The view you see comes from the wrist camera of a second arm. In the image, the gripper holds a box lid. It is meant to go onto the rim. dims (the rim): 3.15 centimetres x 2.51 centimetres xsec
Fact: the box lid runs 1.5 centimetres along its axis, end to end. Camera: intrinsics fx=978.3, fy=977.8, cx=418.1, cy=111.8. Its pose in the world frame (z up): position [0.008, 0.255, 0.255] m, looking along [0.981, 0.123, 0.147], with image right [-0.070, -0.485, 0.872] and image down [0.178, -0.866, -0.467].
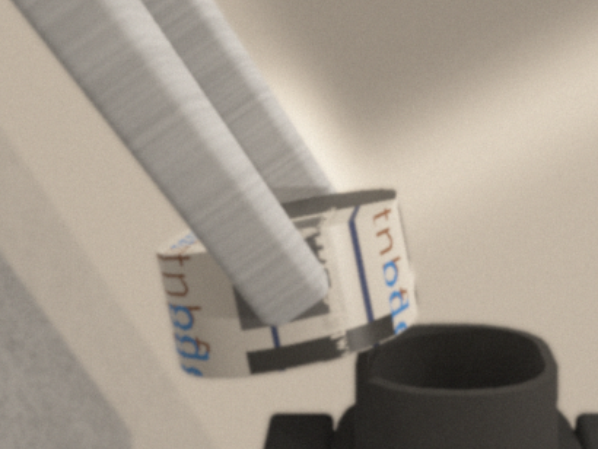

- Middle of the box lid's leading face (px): [304, 328]
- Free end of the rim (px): [455, 354]
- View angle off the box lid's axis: 77°
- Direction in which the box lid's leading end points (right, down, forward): [0.19, 0.98, 0.04]
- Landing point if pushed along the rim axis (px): [304, 351]
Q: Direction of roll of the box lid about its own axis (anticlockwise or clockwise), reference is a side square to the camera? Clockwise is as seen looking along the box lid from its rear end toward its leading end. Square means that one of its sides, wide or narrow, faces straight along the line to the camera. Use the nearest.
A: Clockwise
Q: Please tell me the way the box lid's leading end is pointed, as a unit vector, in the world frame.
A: [0.20, -0.94, -0.29]
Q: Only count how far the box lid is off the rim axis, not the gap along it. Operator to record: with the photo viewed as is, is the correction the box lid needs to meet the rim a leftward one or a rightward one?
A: Rightward
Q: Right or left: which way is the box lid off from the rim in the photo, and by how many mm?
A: Left, 19.2 mm
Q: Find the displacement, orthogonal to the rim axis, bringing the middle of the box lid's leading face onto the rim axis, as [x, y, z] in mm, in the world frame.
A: [-2.6, -9.6, 16.6]
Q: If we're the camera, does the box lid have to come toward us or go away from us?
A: toward us
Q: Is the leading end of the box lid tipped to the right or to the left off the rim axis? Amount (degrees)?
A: Right, 11°
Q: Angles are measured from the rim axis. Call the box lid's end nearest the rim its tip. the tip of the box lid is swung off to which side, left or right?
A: right
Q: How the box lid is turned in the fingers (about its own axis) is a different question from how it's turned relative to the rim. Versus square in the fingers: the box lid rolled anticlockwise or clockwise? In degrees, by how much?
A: 0°
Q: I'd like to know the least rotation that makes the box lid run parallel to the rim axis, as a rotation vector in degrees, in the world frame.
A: [11, 2, 2]
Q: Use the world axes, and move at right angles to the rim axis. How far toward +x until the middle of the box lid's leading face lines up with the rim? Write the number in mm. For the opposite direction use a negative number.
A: -2.6
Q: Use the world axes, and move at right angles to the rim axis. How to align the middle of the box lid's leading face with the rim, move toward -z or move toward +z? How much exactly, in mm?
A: +z, 16.6 mm
